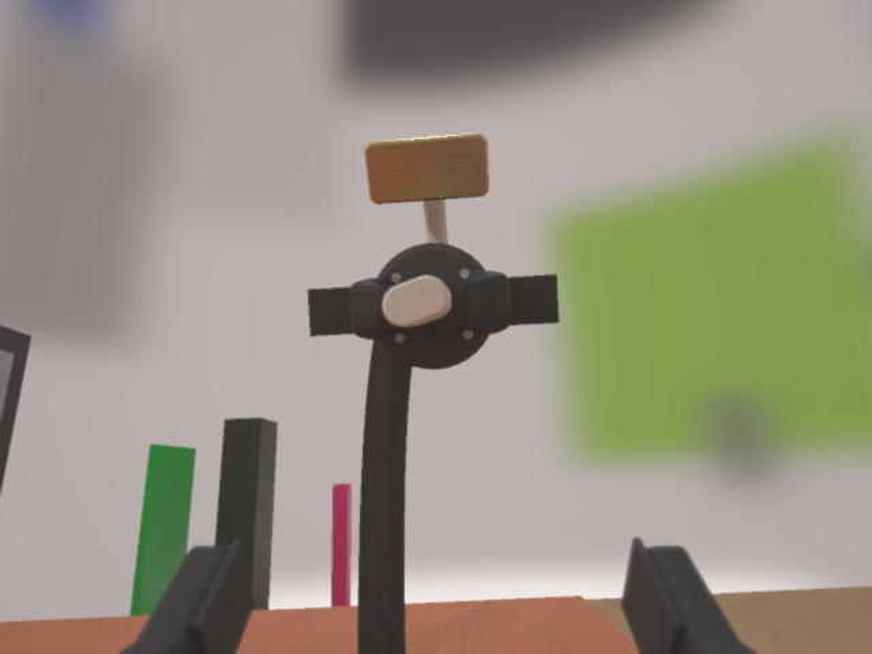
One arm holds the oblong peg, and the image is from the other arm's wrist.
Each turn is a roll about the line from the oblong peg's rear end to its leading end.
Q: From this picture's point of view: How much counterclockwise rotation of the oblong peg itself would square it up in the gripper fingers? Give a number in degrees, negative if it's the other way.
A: -16.3
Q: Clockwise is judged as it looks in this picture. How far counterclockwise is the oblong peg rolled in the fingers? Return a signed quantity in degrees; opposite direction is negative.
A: 16.3
